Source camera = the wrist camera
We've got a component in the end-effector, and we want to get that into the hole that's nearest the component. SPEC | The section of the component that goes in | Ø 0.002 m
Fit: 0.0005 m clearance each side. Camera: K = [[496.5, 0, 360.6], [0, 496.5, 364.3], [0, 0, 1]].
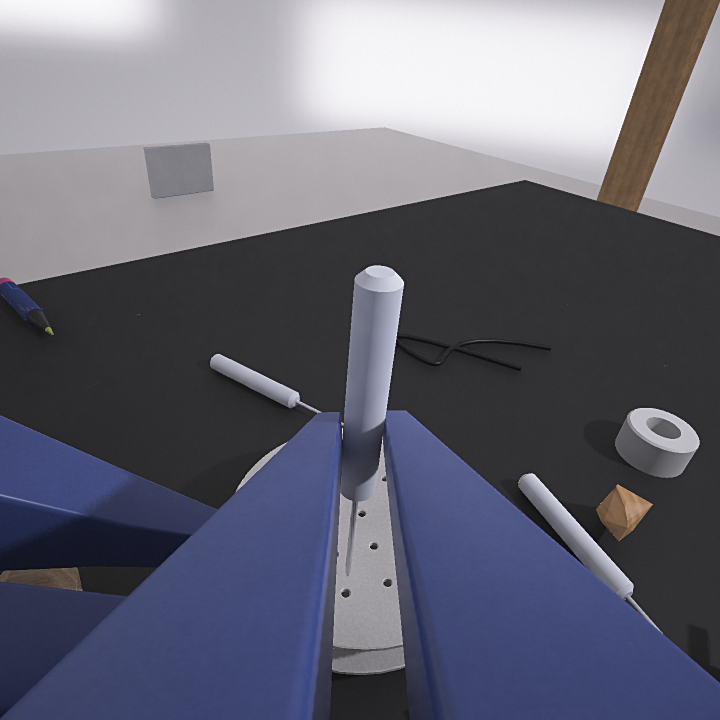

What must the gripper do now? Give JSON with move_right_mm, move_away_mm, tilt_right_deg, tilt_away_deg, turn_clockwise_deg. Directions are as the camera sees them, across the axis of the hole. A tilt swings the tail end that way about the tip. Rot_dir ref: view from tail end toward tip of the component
{"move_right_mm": 0.0, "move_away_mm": 0.4, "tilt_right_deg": 0, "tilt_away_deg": 0, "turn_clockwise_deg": 0}
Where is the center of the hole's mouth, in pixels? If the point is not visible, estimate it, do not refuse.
(345, 592)
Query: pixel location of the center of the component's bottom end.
(347, 576)
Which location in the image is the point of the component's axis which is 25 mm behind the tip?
(352, 525)
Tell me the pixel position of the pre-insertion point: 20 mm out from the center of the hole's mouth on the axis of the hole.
(349, 555)
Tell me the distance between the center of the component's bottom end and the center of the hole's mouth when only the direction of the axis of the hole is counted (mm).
10
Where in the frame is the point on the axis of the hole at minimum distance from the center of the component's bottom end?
(347, 575)
